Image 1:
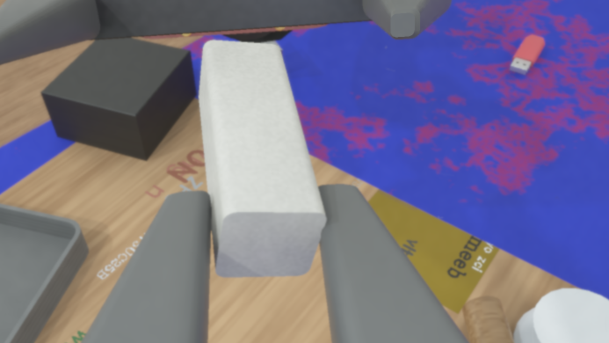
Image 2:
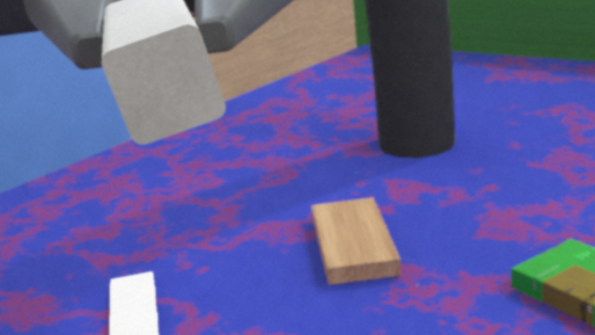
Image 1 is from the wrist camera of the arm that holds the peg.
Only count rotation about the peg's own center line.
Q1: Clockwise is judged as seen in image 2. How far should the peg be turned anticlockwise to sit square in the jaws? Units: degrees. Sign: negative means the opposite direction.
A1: -11
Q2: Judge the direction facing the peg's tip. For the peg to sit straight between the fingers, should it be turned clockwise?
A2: yes
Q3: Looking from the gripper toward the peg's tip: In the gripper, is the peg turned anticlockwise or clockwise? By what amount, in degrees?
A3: clockwise, 11 degrees
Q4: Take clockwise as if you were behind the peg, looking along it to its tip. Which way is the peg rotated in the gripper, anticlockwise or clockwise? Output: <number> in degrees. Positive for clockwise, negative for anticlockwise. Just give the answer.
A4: 11
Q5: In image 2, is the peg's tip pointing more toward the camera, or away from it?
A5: toward
